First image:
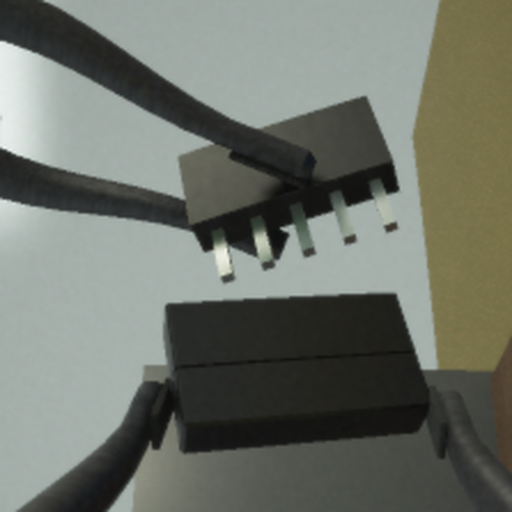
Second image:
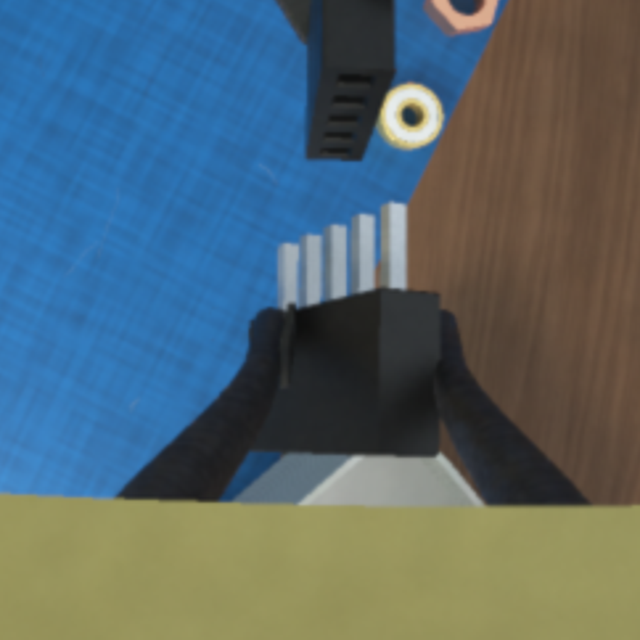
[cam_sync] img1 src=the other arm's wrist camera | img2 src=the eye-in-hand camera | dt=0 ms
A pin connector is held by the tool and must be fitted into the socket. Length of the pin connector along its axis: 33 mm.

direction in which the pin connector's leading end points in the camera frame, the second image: [0.02, -0.99, 0.10]
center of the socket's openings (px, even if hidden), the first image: (280, 313)
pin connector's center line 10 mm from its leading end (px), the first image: (298, 214)
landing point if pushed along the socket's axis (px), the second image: (336, 137)
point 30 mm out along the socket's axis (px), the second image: (342, 332)
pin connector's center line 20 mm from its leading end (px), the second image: (333, 364)
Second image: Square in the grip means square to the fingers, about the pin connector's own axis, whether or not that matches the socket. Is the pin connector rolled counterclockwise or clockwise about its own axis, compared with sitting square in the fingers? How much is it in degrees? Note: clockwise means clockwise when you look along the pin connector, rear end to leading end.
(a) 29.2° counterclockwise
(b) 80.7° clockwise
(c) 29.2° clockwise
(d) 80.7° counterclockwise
c
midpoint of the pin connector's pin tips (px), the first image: (309, 252)
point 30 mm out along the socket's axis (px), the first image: (251, 194)
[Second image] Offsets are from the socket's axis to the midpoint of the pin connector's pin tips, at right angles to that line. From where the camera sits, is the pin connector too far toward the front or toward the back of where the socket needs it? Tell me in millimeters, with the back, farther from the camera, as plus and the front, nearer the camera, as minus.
+7.9 mm
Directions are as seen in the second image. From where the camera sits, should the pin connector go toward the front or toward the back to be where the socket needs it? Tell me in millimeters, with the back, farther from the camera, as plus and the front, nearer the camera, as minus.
-7.9 mm
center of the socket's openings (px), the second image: (344, 120)
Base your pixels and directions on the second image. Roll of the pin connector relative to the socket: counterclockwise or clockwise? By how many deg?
23.6° clockwise
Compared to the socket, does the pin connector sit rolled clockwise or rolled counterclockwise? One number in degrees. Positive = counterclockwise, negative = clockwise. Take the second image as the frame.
-23.6
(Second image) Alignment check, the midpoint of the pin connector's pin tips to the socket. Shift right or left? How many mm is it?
1.1 mm right
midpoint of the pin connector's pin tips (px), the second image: (335, 227)
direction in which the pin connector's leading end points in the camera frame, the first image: [0.19, 0.84, -0.50]
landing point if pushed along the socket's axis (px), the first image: (325, 309)
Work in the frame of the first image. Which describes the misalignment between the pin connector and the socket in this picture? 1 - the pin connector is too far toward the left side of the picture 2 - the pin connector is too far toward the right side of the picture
2
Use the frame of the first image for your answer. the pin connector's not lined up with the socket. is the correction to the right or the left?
to the left
